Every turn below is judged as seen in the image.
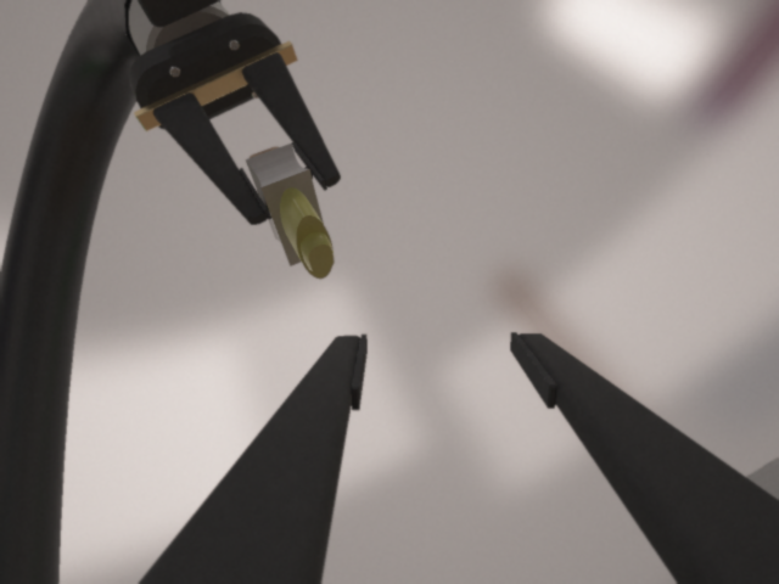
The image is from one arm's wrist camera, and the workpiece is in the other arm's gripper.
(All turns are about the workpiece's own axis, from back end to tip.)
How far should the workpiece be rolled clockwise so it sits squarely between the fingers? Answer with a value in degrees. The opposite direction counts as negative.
-6.2

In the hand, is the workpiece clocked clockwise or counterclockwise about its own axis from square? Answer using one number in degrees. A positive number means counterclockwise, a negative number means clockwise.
-6.2
